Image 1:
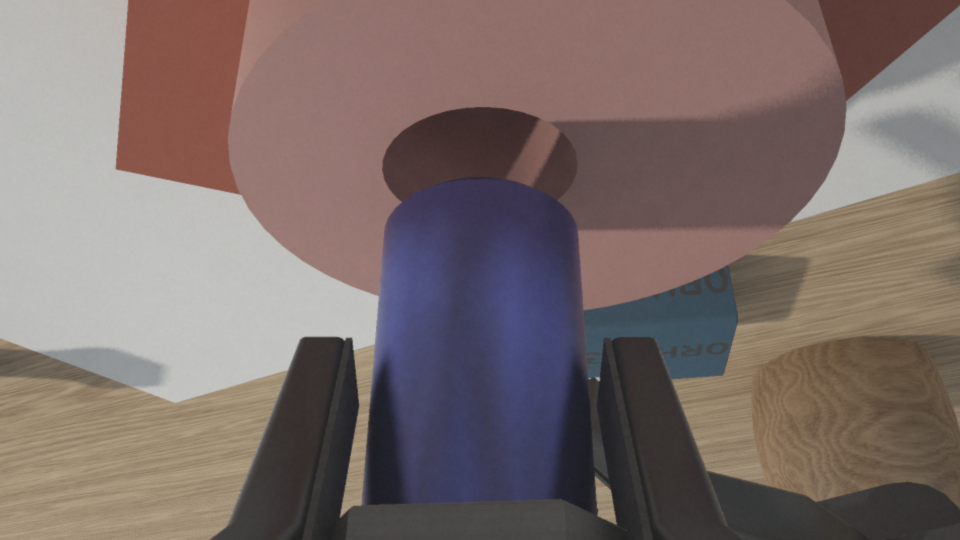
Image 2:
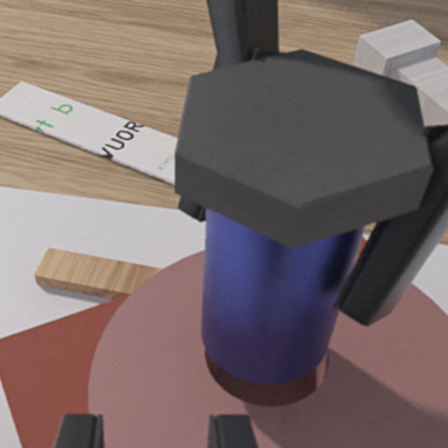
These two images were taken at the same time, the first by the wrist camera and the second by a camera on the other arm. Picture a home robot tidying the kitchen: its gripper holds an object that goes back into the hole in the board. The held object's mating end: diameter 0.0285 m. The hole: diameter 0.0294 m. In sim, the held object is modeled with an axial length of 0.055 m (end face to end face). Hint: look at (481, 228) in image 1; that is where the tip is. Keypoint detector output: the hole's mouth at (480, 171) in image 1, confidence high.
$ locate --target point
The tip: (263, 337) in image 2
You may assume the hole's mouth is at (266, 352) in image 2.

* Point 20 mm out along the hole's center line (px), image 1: (483, 288)
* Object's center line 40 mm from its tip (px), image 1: (479, 495)
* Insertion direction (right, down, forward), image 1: [-0.02, -0.87, 0.49]
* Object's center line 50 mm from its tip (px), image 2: (297, 142)
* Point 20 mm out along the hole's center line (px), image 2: (275, 299)
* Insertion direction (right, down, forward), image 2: [0.04, 0.55, 0.83]
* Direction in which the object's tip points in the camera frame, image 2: [0.03, 0.60, 0.80]
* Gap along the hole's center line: 8.7 mm
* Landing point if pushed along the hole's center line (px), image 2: (260, 358)
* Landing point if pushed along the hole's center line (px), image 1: (479, 180)
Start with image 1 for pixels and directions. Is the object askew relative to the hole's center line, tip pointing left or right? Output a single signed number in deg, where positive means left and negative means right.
-2
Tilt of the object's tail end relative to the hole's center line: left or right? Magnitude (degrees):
Left, 2°
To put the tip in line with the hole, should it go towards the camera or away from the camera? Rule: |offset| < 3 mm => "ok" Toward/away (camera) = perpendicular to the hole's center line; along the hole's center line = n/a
ok
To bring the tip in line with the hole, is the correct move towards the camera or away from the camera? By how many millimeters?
Towards, 2.3 mm
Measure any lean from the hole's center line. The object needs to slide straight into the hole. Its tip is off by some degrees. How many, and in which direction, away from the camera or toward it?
3 degrees, away from the camera.
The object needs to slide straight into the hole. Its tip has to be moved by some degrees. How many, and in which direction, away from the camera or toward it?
3 degrees, toward the camera.
